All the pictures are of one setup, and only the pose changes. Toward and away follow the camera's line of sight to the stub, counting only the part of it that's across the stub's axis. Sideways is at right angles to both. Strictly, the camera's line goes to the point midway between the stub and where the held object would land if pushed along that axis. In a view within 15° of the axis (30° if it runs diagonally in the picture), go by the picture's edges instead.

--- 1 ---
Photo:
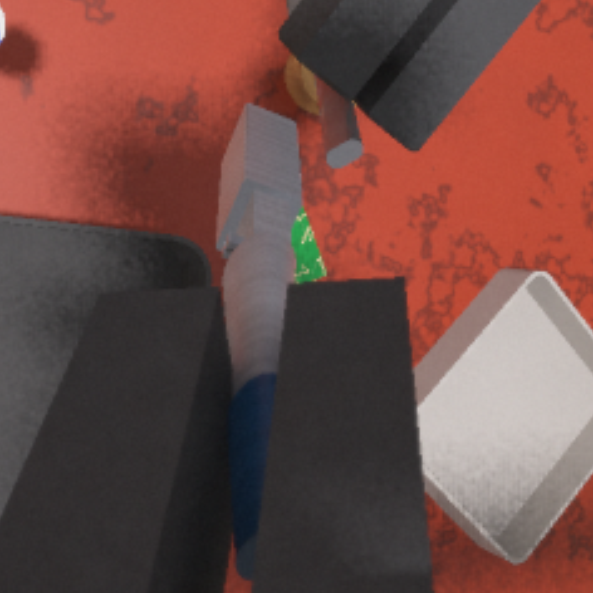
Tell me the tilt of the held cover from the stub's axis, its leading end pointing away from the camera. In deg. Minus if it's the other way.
0
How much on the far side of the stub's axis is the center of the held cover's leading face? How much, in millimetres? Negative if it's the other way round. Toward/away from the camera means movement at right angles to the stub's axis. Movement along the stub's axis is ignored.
-2
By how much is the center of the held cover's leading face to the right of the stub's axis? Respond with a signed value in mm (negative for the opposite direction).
-11
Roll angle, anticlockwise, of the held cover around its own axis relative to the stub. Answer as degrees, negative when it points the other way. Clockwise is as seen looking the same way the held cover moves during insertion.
36

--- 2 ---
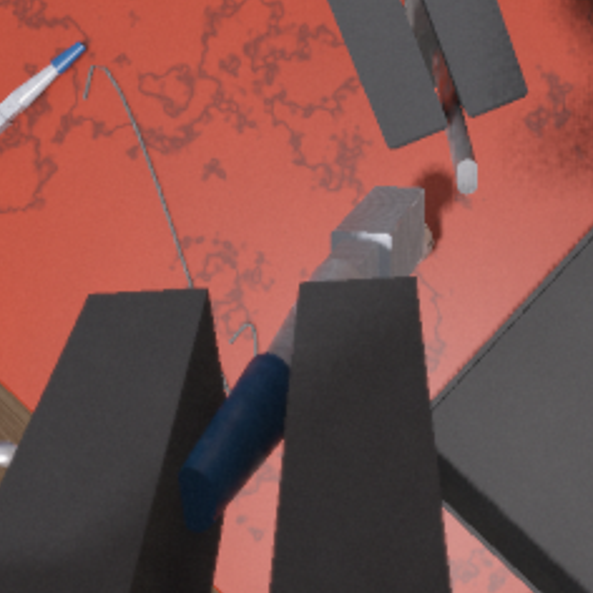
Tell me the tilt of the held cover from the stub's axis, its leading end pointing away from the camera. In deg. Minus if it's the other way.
13
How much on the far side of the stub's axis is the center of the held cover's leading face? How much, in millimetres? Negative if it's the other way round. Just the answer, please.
1
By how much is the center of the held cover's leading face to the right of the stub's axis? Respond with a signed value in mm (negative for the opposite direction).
-11
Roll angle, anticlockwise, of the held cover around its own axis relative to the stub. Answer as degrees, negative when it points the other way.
-2

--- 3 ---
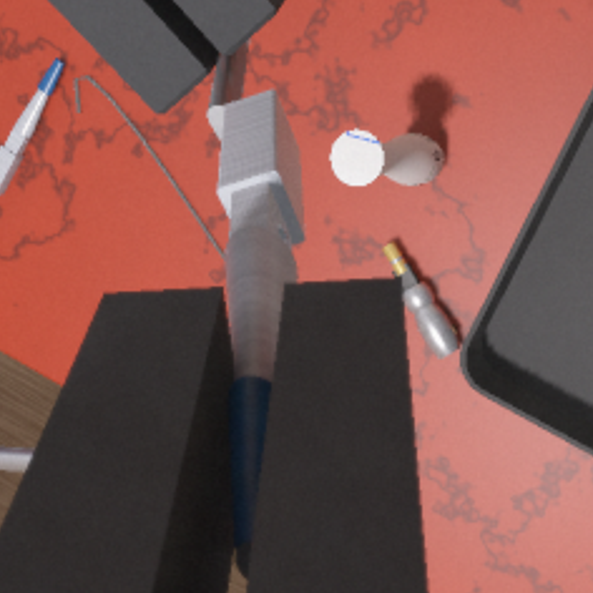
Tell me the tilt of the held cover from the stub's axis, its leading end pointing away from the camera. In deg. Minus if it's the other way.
1
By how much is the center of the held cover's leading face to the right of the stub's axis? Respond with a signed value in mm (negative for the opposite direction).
5
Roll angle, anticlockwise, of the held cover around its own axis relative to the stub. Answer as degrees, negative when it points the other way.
-3

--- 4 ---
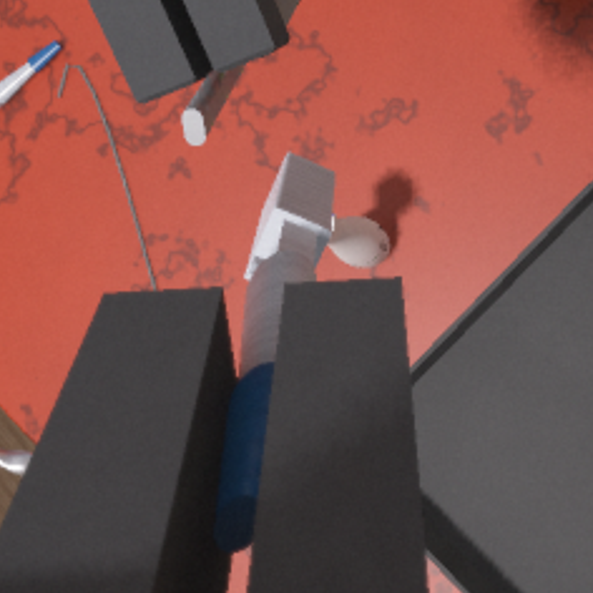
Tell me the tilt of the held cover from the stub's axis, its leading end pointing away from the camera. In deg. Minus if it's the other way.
7
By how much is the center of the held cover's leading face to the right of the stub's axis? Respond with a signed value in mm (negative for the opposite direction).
17
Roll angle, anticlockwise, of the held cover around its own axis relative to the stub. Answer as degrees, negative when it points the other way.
-28

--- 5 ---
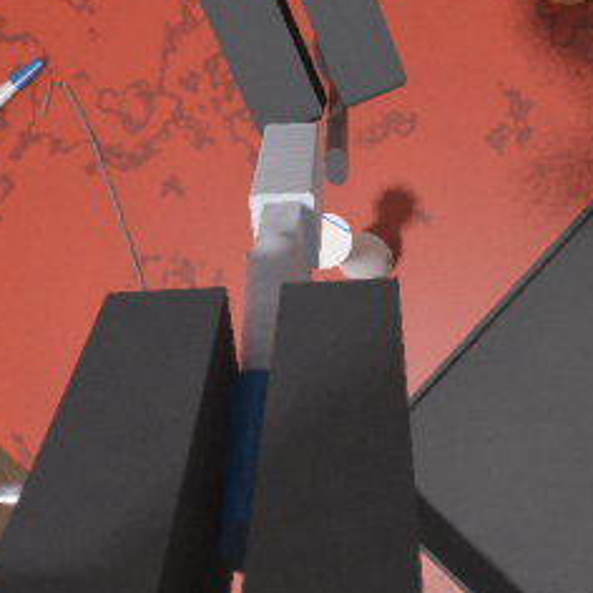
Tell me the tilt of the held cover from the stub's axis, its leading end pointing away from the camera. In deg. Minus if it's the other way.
0
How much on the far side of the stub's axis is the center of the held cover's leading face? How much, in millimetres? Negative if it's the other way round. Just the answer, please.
-1
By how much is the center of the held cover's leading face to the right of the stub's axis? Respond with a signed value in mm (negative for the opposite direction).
-6
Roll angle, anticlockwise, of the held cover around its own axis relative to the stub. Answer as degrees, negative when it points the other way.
0

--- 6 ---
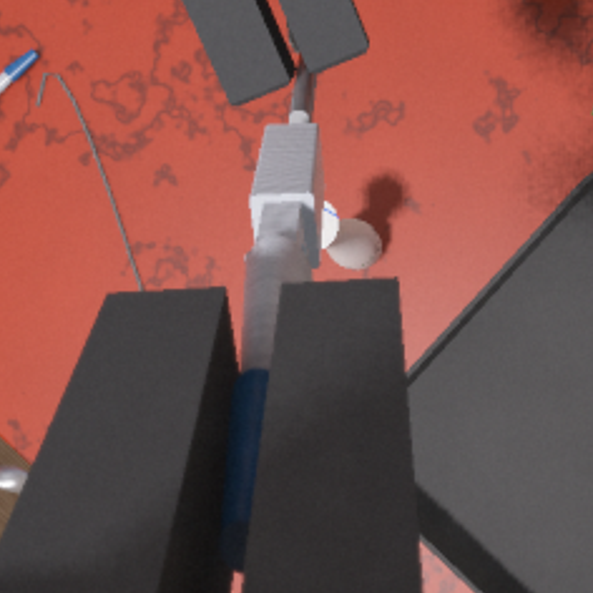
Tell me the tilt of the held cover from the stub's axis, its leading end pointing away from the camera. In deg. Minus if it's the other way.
0
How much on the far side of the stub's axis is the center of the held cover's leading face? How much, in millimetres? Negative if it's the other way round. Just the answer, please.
0
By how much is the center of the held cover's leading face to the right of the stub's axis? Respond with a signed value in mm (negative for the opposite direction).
0
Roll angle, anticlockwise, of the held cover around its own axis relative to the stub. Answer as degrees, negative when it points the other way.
0

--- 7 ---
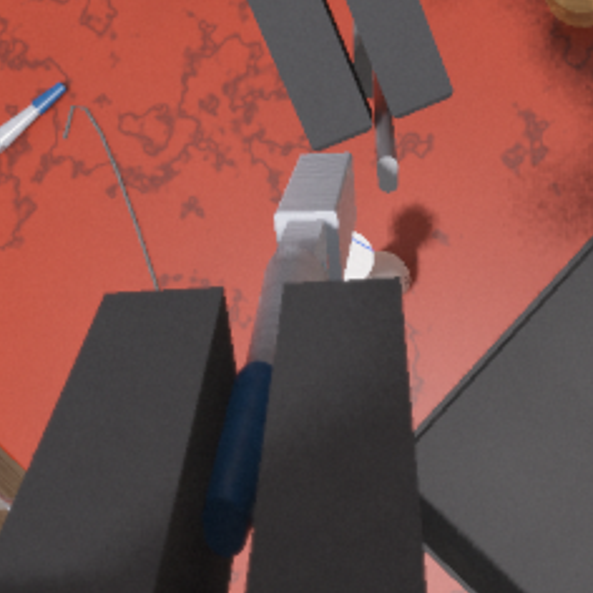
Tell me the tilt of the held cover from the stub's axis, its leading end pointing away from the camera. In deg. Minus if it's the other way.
3
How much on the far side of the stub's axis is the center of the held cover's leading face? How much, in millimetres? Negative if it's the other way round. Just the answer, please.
0
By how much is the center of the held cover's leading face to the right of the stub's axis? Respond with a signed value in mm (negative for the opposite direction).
-8
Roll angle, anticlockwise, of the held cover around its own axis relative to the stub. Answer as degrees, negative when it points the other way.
0

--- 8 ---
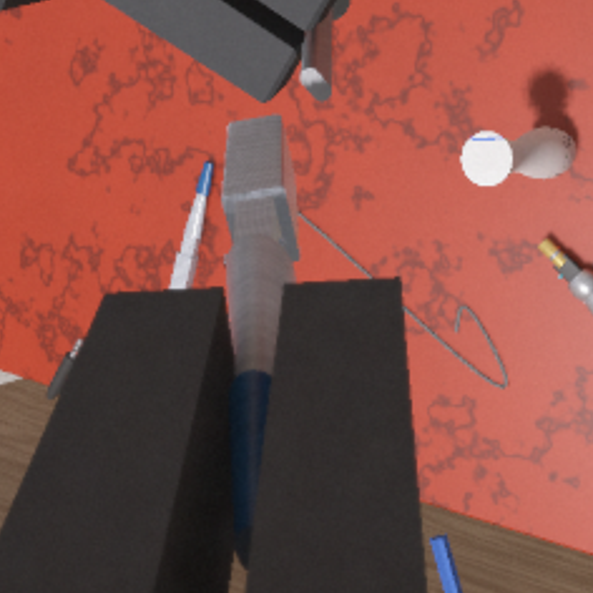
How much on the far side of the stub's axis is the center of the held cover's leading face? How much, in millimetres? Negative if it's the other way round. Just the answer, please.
5
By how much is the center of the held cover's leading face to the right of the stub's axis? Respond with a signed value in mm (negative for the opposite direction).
-6
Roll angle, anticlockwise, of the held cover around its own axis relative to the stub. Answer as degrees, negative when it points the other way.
-30
